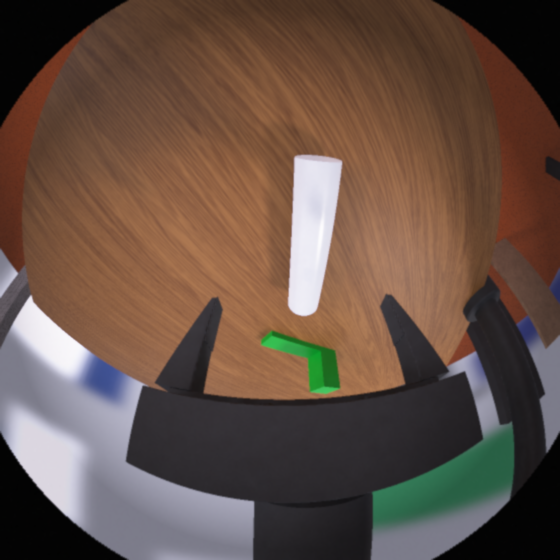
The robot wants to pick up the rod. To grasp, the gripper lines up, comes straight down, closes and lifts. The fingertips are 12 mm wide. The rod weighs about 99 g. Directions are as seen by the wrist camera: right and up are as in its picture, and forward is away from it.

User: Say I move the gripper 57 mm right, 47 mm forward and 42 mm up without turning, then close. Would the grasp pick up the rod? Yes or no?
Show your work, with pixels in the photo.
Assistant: Open fingertips: (304, 247) and (407, 249)
Their height above the table: 13 mm
Way in: a finger hits the rod at (305, 265).
Answer: No
